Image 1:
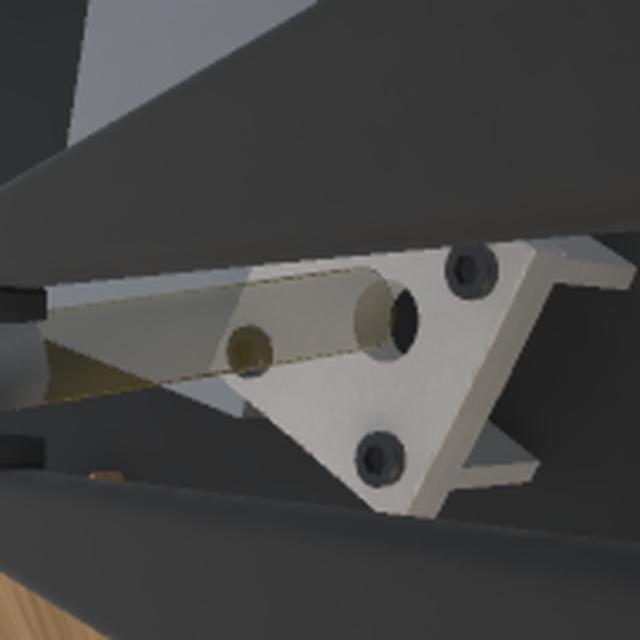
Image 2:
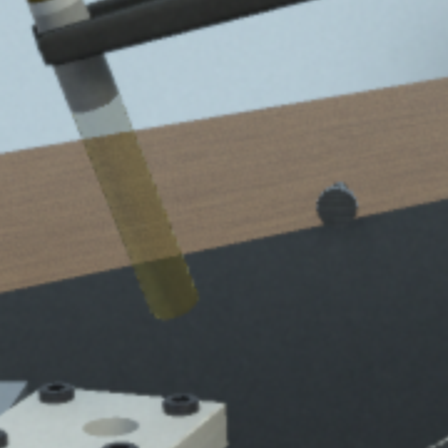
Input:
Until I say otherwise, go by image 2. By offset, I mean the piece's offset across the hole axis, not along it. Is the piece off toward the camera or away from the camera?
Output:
away from the camera

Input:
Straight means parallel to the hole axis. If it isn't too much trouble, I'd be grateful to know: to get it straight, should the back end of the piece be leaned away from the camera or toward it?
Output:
Away

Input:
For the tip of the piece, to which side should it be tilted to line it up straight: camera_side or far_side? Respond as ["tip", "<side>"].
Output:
["tip", "camera_side"]

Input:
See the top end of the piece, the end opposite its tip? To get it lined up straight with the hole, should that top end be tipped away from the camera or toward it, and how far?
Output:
Away from the camera, 10 degrees.

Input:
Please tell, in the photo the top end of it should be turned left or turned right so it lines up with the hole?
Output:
right

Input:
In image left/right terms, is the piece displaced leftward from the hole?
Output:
No

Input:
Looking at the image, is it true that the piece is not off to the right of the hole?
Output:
No
